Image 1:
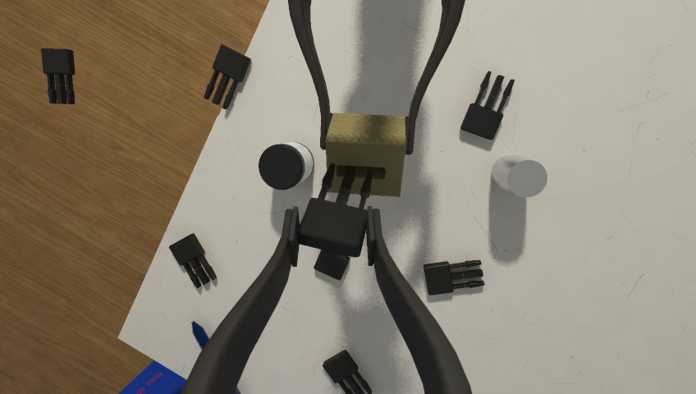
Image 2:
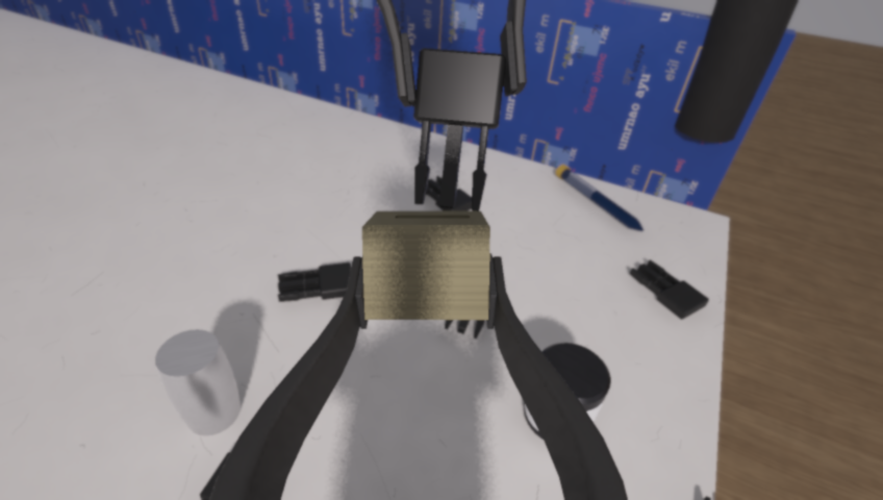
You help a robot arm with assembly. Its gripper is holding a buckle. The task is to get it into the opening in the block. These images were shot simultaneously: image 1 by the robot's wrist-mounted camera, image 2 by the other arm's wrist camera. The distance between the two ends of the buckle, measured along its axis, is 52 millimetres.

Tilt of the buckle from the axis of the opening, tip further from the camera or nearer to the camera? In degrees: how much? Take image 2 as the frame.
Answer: Nearer, 4 degrees
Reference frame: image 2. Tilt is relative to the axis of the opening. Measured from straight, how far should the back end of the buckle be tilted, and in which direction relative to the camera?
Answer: 4°, toward the camera
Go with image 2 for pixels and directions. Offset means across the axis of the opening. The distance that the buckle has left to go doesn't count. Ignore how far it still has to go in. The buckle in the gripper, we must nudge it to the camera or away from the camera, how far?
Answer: Away from the camera, 2.0 mm.
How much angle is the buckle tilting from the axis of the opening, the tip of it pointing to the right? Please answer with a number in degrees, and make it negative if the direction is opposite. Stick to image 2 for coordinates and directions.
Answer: -6
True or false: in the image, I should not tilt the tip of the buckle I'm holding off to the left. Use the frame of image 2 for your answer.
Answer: True
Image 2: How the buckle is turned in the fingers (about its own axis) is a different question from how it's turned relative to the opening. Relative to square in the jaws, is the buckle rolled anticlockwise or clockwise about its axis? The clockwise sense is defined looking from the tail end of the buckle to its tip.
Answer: Clockwise
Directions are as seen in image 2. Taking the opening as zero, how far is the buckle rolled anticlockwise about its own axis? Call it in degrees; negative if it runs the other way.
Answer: -7
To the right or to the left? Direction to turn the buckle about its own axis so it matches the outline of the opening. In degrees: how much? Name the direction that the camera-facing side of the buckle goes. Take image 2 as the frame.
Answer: Right, 7 degrees
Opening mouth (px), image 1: [360, 172]
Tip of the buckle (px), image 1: [350, 172]
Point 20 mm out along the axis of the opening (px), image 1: [358, 194]
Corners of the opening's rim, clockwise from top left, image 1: [336, 164], [386, 167], [385, 179], [336, 176]
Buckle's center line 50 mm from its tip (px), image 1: [329, 242]
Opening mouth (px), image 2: [432, 216]
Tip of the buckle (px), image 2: [447, 207]
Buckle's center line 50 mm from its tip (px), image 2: [462, 59]
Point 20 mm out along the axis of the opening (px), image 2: [432, 159]
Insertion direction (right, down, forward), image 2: [0.00, 0.98, 0.22]
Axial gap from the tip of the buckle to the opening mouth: 3.6 mm
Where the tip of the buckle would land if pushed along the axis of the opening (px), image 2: [447, 217]
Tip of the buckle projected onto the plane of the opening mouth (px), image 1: [351, 168]
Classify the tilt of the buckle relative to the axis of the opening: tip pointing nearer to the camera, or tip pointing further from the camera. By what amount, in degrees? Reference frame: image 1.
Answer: Nearer, 4 degrees
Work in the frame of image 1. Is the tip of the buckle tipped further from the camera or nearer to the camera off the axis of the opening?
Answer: Nearer
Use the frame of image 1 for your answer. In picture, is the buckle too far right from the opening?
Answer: No
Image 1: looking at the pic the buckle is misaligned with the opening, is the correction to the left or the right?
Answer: to the right
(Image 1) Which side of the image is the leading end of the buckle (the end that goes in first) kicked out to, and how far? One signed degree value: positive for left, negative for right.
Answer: -5°
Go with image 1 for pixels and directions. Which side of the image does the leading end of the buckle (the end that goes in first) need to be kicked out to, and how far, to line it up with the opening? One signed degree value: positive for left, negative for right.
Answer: 5°
